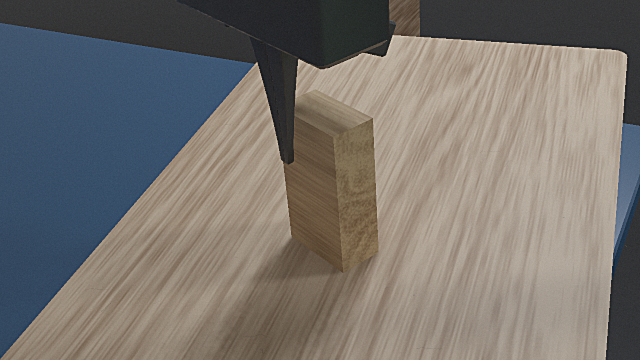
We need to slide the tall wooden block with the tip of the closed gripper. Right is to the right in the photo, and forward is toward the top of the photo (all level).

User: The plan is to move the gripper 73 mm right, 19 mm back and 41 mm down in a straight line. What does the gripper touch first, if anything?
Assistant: The tall wooden block
